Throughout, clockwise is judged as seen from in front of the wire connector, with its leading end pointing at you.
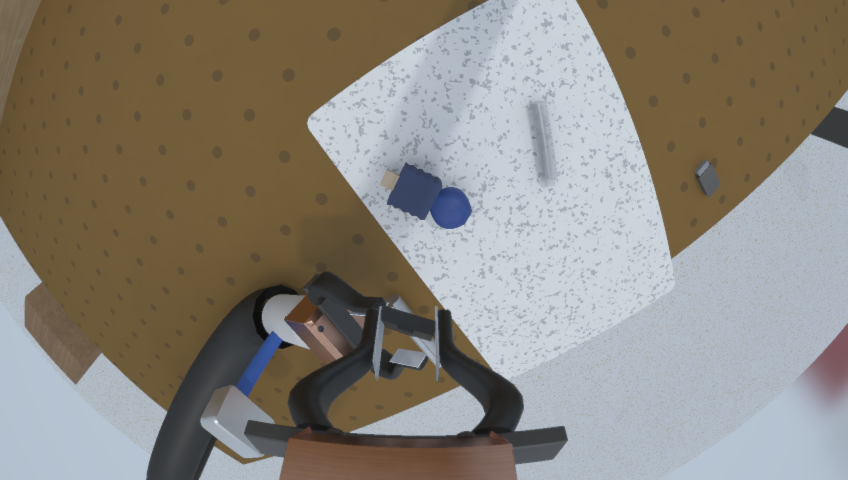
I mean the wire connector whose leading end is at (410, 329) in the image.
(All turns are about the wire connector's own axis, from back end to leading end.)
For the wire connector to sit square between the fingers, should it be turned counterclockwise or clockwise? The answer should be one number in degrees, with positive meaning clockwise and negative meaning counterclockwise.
17
